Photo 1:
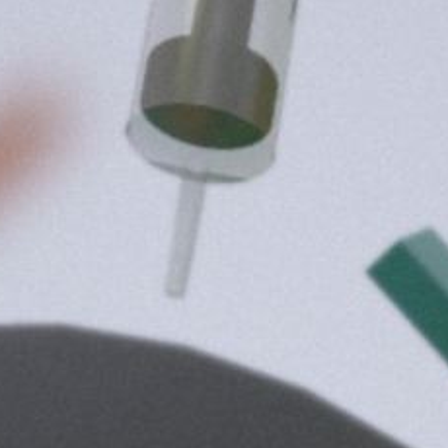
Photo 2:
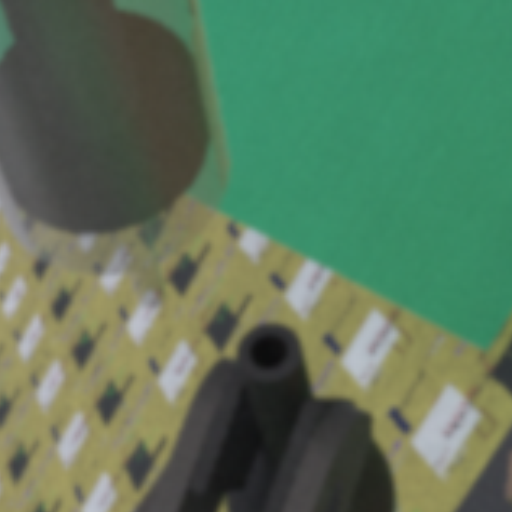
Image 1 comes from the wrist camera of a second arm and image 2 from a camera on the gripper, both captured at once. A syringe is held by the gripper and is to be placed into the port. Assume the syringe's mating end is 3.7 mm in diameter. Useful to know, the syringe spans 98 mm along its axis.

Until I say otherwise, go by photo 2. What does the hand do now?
Swing the syringe's back end 2° left, pivoting on its tip. Shift the syringe 9.7 mm right and 2.9 mm towards the camera. Then slide it straight in.
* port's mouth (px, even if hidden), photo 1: (230, 411)
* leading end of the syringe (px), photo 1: (174, 294)
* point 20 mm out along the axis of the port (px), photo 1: (247, 273)
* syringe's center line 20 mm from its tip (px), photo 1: (197, 161)
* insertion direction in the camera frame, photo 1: [-0.11, 0.97, -0.22]
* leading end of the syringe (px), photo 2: (152, 296)
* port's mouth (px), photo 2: (268, 351)
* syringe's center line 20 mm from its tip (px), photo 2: (117, 188)
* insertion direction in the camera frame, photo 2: [0.21, 0.40, 0.89]
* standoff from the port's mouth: 14.2 mm
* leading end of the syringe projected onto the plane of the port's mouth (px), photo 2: (177, 359)
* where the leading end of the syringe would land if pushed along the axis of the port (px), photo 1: (160, 396)
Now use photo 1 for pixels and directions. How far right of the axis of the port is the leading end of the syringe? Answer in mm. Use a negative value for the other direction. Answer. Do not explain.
-9.5
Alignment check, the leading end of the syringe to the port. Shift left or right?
right
